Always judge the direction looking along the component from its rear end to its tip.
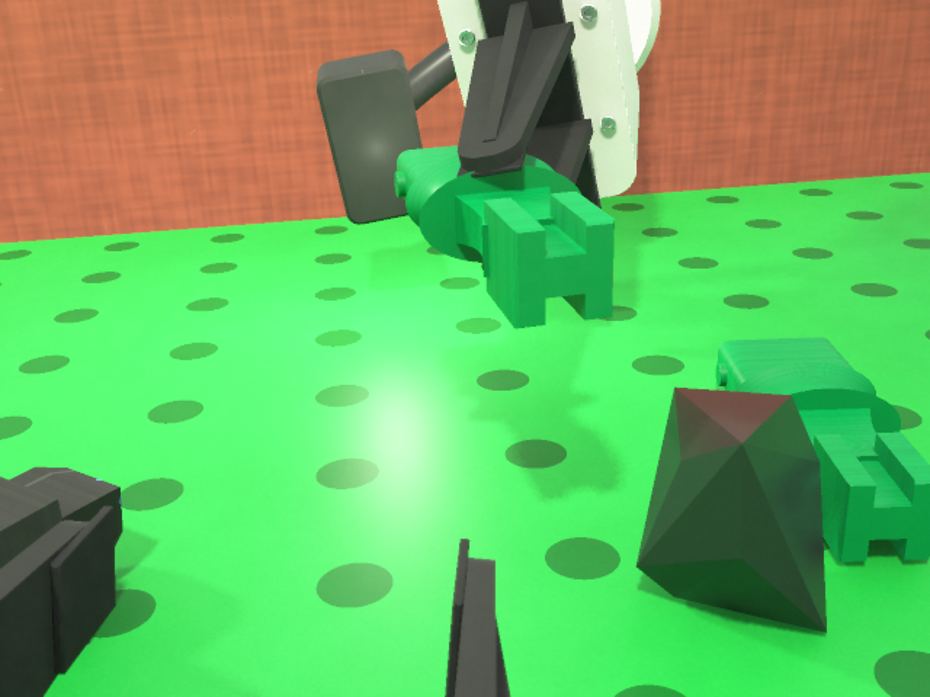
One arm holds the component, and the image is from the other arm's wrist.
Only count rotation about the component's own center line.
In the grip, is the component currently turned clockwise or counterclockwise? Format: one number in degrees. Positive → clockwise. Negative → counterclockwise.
-14
